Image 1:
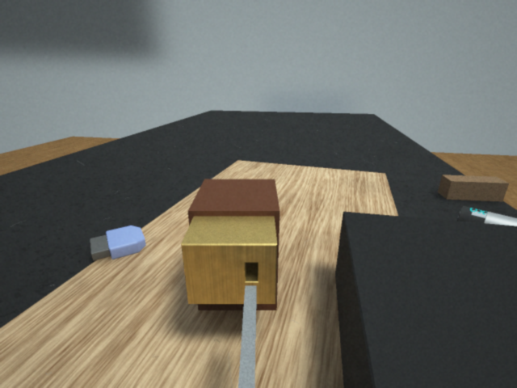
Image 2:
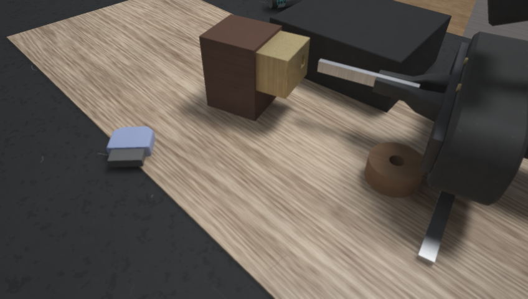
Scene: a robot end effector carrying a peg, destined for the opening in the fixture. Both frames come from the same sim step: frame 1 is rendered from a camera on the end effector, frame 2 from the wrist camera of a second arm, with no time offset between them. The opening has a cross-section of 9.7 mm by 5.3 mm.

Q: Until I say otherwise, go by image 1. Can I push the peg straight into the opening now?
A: Yes. It's lined up and straight, so push it straight in.
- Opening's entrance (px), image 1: (251, 272)
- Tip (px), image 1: (250, 294)
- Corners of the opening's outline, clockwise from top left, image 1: (245, 262), (257, 262), (257, 281), (245, 281)
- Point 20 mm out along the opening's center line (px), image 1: (250, 309)
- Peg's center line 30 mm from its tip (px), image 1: (247, 373)
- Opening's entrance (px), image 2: (303, 60)
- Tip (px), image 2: (319, 65)
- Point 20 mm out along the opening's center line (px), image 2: (328, 67)
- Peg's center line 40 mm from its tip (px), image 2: (373, 79)
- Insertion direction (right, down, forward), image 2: [-0.88, -0.32, 0.34]
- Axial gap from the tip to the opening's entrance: 12.5 mm
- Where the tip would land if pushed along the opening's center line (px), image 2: (303, 60)
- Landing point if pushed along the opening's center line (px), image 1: (251, 273)
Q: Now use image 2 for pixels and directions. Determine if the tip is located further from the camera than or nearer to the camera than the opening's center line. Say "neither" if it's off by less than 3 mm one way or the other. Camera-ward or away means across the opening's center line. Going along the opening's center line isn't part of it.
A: neither
